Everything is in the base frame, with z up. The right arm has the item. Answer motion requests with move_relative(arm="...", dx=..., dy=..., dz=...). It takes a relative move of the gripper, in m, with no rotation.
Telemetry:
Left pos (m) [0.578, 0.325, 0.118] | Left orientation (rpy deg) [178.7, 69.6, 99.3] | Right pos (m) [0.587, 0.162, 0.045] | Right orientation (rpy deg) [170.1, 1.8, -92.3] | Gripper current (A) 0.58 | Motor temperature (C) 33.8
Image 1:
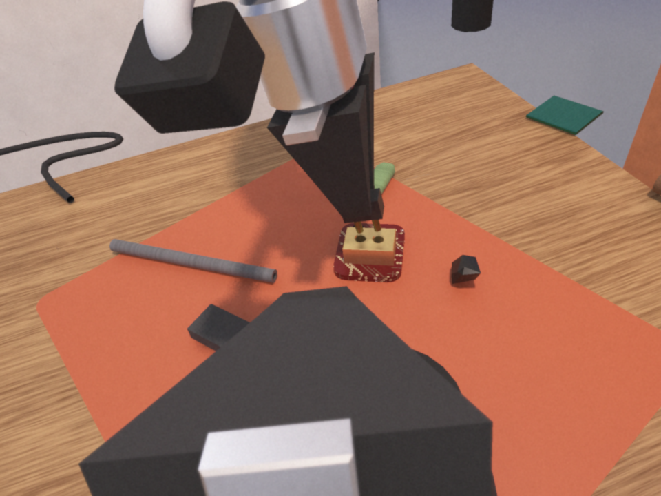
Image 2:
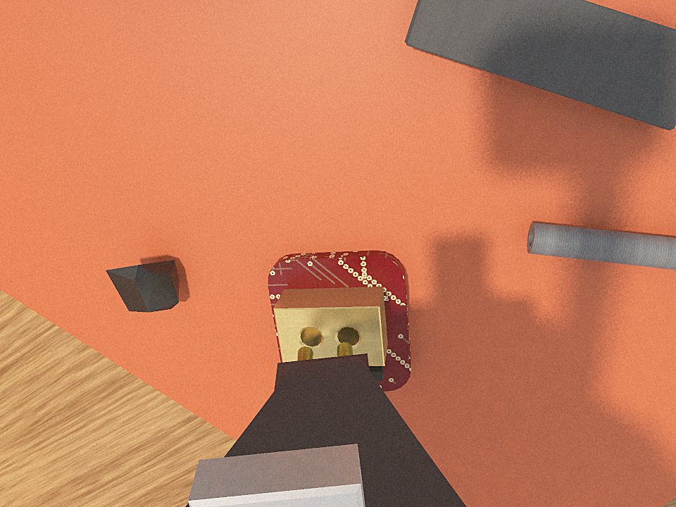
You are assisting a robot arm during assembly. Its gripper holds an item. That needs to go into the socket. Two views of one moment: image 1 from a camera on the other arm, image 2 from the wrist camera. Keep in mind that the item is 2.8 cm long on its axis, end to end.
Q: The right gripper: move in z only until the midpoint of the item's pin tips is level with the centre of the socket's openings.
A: move_relative(arm="right", dx=0.000, dy=0.000, dz=-0.007)

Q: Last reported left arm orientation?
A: [178.7, 69.6, 99.3]
